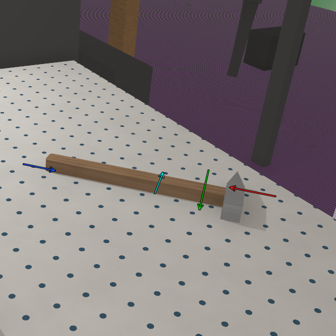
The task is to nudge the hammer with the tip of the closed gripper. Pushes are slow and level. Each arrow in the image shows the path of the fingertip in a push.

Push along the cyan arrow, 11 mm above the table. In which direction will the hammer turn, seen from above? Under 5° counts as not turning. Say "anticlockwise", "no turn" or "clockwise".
clockwise
